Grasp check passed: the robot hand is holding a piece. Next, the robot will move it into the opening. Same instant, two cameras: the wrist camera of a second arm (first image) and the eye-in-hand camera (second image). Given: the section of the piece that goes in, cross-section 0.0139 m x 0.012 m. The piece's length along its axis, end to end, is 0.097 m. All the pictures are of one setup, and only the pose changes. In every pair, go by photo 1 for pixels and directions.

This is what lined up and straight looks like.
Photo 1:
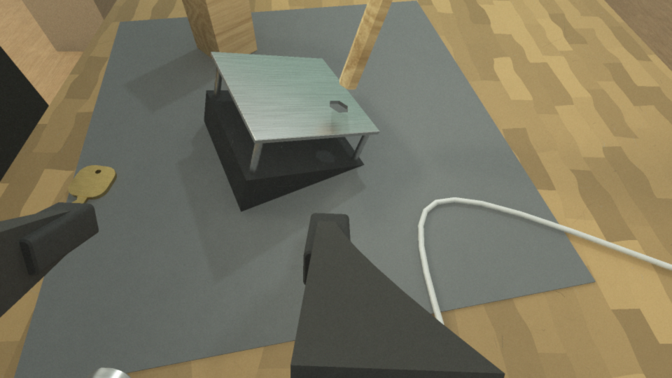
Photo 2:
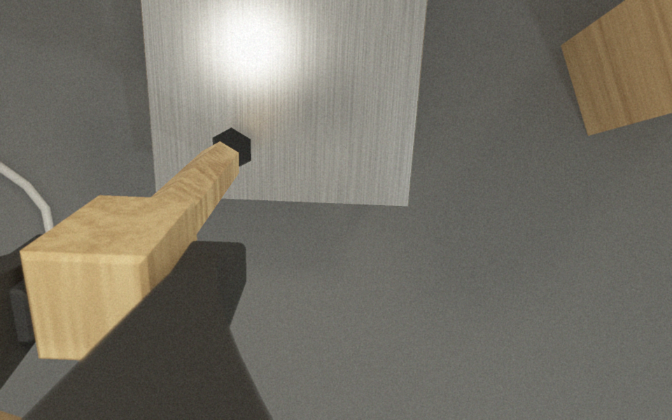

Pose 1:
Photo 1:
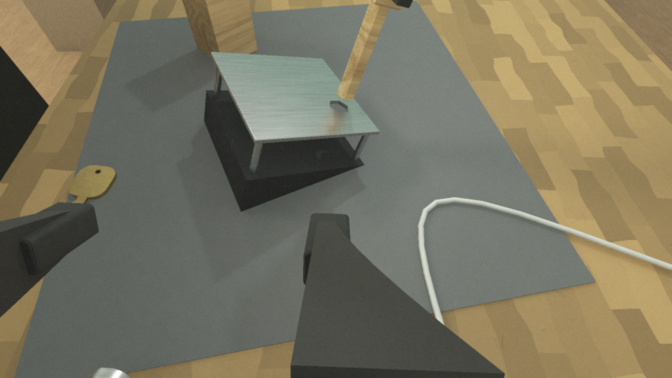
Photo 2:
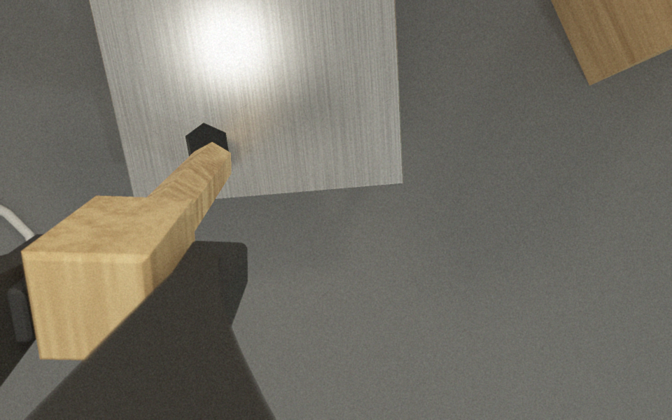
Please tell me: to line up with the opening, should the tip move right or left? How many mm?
Left, 1.3 mm
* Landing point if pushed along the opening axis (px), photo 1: [341, 104]
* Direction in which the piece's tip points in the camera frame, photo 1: [-0.31, 0.68, 0.67]

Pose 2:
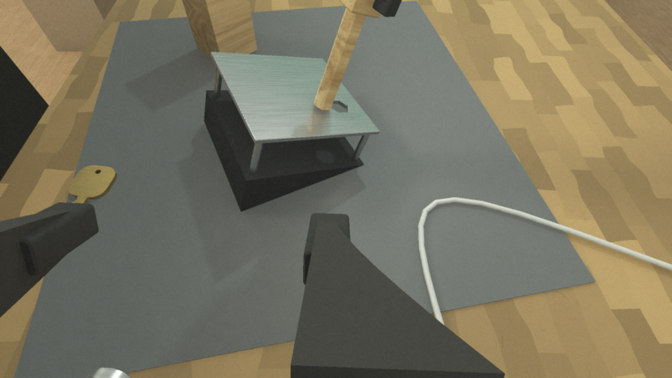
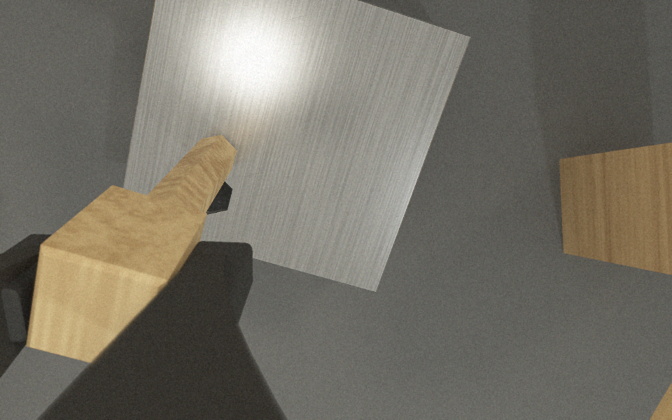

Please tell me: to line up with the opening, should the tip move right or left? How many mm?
Right, 11.3 mm
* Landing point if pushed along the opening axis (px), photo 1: [321, 107]
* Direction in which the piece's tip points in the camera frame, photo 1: [-0.33, 0.69, 0.65]

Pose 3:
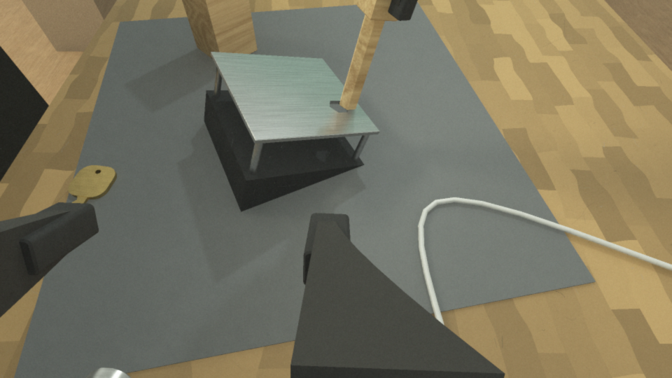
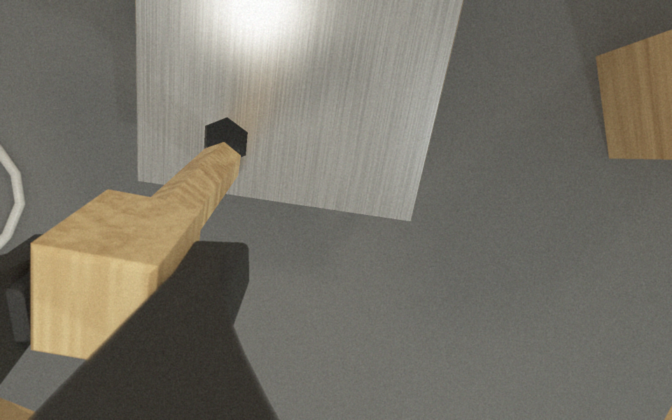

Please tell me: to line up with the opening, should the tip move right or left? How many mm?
Left, 5.6 mm
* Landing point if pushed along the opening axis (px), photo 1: [347, 106]
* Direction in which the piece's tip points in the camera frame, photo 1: [-0.23, 0.65, 0.72]

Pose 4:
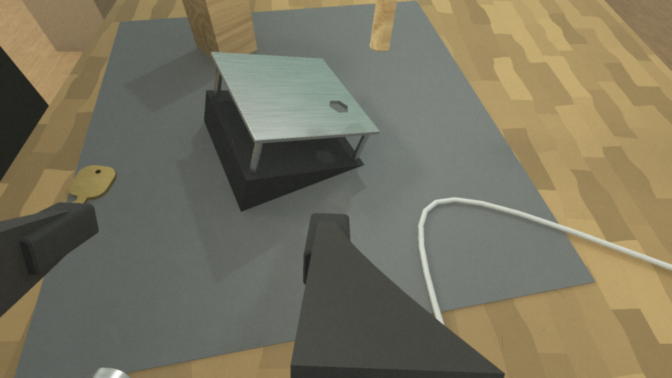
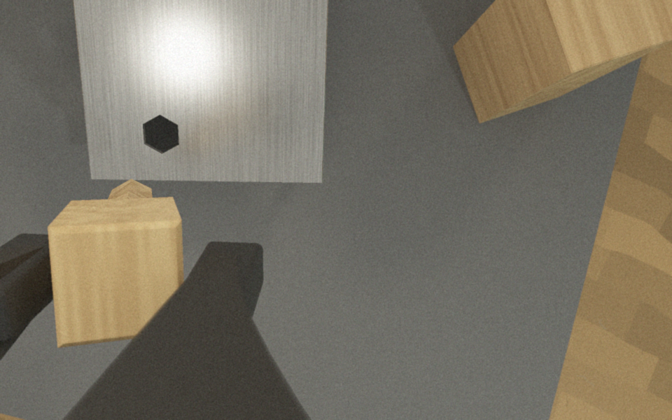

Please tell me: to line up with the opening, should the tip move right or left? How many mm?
Left, 10.7 mm
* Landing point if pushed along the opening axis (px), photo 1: [354, 105]
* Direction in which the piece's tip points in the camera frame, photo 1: [-0.08, 0.80, 0.59]

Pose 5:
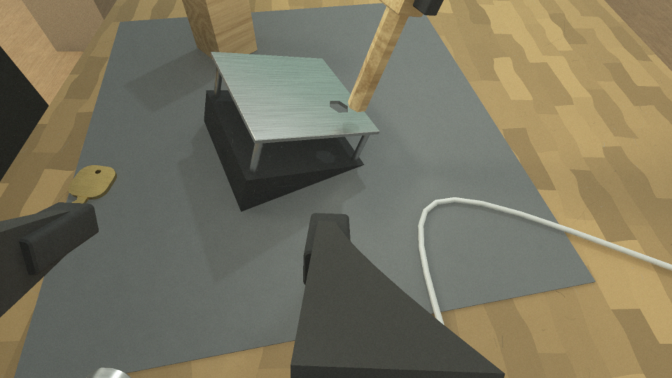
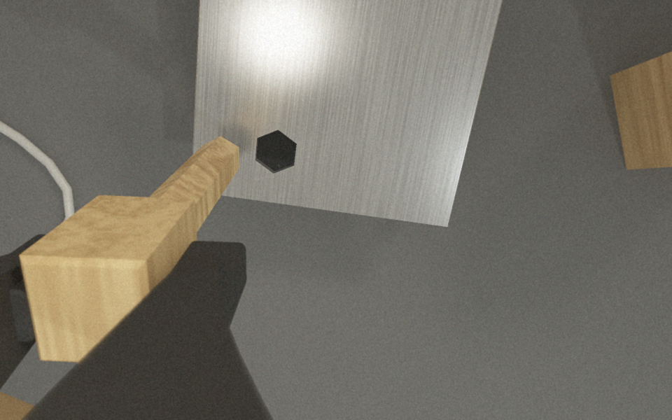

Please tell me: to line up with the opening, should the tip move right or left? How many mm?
Left, 11.5 mm
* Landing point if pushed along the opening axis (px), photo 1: [350, 120]
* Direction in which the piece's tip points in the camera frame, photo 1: [-0.32, 0.66, 0.68]
